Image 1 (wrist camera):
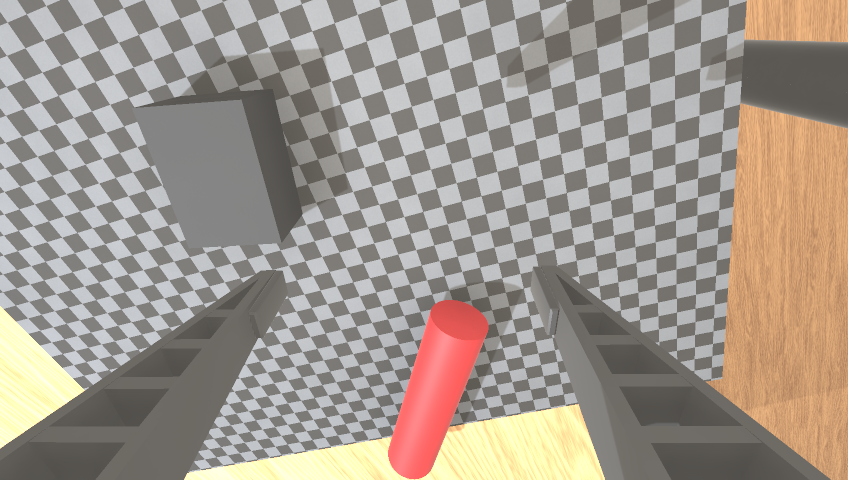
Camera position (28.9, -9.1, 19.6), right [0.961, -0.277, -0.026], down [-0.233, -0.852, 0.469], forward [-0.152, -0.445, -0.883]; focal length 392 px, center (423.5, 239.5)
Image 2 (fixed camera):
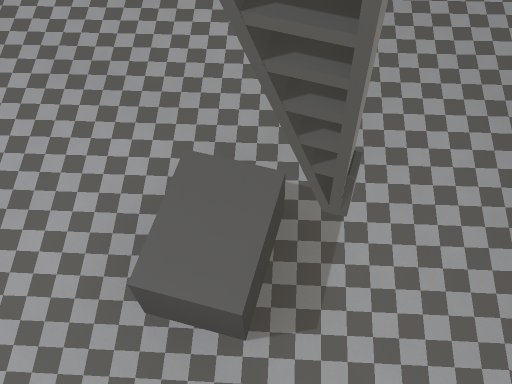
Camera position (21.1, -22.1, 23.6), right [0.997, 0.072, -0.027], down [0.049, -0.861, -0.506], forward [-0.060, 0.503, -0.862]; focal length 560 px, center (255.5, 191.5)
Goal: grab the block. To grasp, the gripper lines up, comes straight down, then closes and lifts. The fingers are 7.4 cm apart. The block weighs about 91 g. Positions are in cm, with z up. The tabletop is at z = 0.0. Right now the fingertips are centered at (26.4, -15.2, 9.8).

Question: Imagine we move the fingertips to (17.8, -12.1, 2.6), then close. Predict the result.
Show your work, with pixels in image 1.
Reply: Open fingertips: (142, 179) and (299, 175)
Their height above the table: 2.6 cm
Way in: clear.
The fingers overlap it by 0.8 cm from their tips.
Width at the pads: 4.5 cm
Once gripped, the pads press on it head-on.
Weight: about 91 g
Center of mass: (230, 169), 0.1 cm horizontally from the middle of where it's gripped
The pads can hold that.
Answer: It's held firmly, and lifts cleanly.

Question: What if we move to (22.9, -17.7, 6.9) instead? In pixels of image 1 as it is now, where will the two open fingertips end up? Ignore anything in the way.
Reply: (258, 307) and (438, 305)

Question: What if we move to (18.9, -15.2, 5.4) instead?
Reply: (164, 261) and (333, 258)
